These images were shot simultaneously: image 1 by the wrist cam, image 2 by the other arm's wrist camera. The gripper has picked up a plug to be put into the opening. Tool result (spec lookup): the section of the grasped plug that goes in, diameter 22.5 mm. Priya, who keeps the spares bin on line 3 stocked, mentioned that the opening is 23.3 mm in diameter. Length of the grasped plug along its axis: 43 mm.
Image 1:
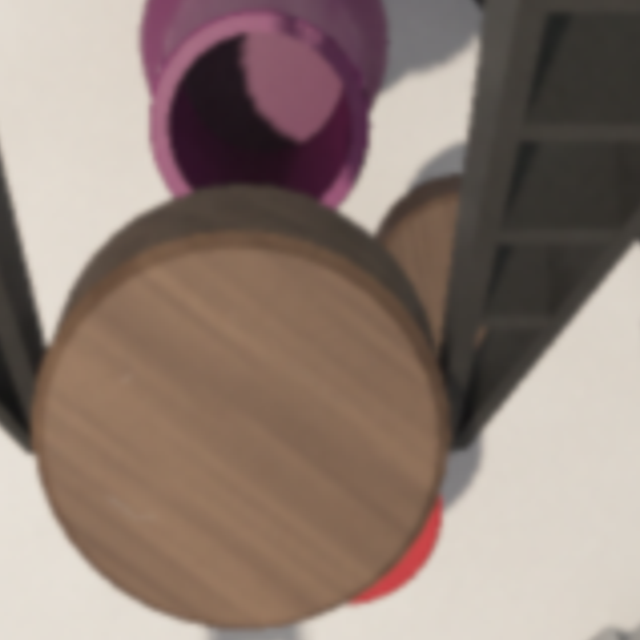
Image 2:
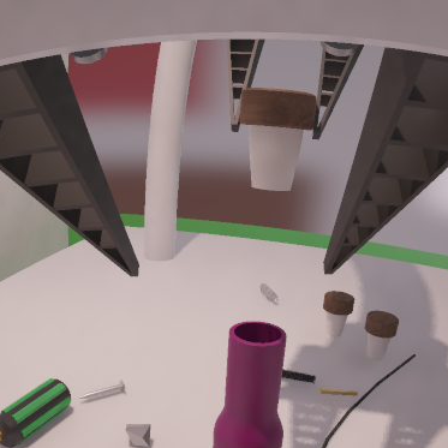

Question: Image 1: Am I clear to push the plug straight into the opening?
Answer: Yes. It's lined up and straight, so push it straight in.
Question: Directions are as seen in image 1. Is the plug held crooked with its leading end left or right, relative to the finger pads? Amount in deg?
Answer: 0°
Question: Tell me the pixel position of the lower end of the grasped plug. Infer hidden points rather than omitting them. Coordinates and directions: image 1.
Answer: [250, 286]
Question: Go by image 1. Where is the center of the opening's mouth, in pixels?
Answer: [259, 129]
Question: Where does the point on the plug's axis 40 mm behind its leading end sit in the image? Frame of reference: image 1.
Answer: [241, 434]
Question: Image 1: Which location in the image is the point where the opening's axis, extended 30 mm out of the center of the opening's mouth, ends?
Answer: [256, 186]
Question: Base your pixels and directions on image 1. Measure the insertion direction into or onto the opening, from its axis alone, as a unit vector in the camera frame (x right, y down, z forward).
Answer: [-0.01, -0.52, 0.86]
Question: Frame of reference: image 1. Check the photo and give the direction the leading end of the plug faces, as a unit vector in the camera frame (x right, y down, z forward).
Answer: [-0.01, -0.51, 0.86]
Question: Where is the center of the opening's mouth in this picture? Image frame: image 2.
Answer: [258, 332]
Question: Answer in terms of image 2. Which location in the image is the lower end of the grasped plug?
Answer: [271, 187]
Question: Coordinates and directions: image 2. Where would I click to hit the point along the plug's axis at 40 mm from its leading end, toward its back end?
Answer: [278, 97]
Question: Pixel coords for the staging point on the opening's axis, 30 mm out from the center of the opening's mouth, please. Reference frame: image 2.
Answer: [263, 273]
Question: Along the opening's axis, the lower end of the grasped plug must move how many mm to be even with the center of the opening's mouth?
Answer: 69.6 mm
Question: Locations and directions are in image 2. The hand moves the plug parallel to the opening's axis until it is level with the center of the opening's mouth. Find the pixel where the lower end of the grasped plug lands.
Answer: [257, 332]
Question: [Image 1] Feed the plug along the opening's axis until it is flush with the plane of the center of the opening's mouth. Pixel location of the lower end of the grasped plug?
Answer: [259, 128]
